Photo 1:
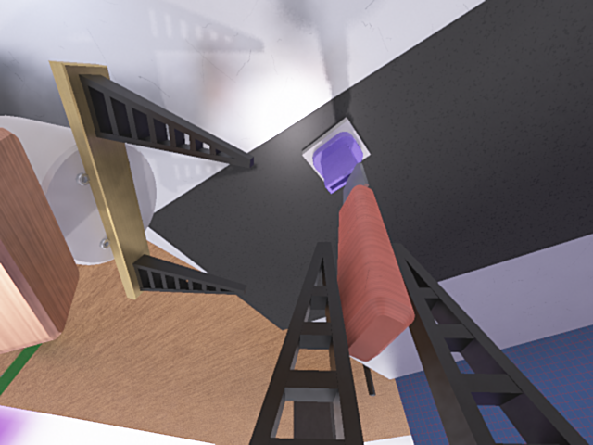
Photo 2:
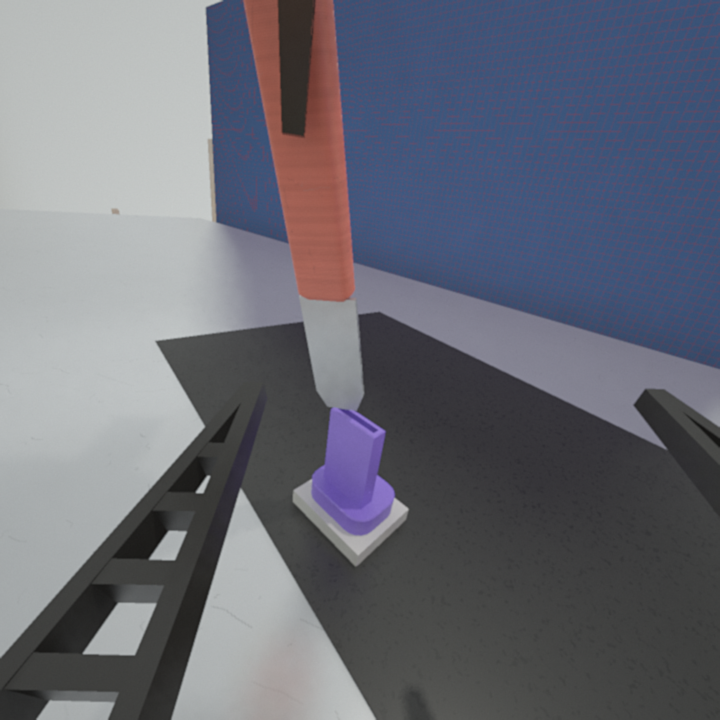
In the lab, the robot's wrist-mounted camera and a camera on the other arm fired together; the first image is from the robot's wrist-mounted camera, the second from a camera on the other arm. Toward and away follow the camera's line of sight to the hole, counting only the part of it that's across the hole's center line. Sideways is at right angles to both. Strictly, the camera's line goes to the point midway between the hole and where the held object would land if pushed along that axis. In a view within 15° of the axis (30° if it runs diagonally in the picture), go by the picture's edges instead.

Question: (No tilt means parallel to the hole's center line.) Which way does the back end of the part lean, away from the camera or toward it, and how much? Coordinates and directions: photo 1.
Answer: Toward the camera, 15 degrees.

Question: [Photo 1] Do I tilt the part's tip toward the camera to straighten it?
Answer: Yes.

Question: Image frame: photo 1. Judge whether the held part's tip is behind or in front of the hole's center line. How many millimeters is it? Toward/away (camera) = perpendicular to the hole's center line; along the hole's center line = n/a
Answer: 4 mm in front

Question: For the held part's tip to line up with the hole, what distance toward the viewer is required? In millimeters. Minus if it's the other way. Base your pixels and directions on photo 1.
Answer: -4

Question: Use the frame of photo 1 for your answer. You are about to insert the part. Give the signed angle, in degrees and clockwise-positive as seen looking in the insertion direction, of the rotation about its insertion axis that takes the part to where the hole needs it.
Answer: +29°

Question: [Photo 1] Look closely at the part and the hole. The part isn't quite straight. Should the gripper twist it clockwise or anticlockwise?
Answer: clockwise

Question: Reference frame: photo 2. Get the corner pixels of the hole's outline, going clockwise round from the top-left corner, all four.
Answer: [337, 408], [343, 406], [378, 430], [373, 433]

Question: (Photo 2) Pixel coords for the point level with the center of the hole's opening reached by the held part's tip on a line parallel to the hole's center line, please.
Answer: [341, 413]

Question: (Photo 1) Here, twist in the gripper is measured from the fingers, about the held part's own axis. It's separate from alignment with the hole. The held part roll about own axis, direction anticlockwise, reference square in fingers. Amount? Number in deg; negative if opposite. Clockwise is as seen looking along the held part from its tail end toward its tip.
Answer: -22

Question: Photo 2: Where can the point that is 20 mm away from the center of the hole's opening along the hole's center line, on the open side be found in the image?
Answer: [364, 370]

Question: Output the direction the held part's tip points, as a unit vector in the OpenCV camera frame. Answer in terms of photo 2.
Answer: [0.06, 0.79, 0.61]

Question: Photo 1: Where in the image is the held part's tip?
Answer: [351, 173]

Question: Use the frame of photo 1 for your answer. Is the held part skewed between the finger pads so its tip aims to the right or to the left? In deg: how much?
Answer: 10° right

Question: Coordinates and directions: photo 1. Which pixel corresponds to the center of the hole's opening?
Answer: [343, 180]

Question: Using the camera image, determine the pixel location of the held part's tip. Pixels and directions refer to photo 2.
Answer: [342, 407]

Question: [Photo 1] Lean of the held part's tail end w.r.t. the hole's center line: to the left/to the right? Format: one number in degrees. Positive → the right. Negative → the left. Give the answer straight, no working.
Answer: -4

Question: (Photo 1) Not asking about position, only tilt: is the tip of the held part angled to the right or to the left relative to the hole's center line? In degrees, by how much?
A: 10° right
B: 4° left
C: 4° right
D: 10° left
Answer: C

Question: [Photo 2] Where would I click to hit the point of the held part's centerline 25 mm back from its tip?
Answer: [334, 353]

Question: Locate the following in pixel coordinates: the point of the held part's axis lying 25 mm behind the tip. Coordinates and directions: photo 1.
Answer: [353, 187]

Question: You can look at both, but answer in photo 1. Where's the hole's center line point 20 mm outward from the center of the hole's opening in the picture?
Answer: [350, 199]

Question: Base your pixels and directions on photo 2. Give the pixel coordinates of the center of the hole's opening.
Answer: [357, 419]

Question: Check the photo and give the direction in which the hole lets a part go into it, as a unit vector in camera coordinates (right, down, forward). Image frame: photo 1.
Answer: [0.00, -0.63, 0.78]

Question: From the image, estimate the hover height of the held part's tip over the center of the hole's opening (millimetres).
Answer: 2

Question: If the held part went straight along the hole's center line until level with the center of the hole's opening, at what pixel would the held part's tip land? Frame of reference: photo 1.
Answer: [351, 171]

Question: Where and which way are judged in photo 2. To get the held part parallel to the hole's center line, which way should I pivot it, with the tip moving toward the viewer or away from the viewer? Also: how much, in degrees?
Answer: 13° toward

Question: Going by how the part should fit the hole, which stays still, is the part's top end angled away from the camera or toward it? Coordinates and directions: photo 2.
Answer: The top end is angled 13 degrees toward the camera.
